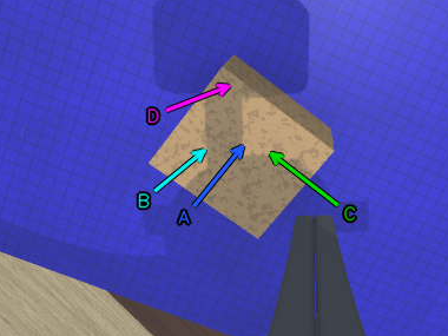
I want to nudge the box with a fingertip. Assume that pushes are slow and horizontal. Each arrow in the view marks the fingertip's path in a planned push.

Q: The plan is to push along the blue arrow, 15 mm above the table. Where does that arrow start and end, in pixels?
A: From (194, 205) to (242, 147)

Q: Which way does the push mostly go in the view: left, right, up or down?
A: up

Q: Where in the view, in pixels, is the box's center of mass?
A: (245, 144)

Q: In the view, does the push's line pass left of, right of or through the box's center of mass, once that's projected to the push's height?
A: Through it

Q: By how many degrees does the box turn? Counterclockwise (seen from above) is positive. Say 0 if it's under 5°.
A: 0
